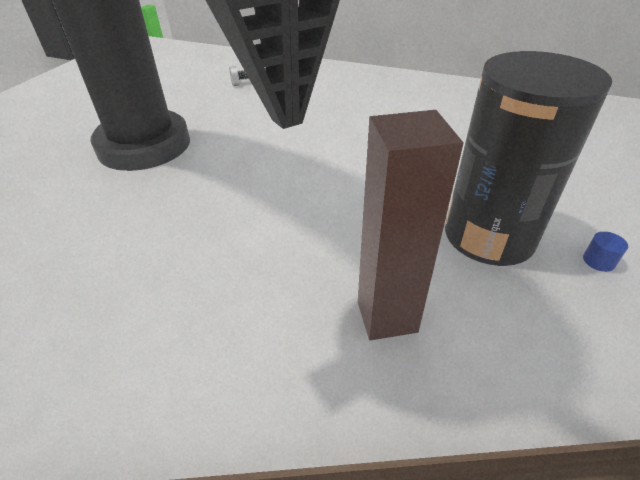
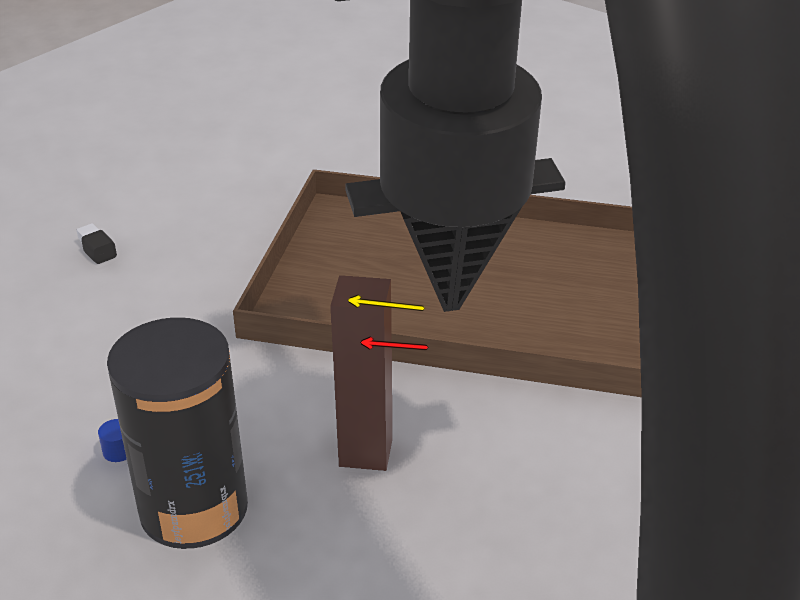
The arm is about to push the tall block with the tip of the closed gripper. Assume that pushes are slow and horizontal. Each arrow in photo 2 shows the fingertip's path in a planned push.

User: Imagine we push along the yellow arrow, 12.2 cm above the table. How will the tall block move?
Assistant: It starts to tip over.
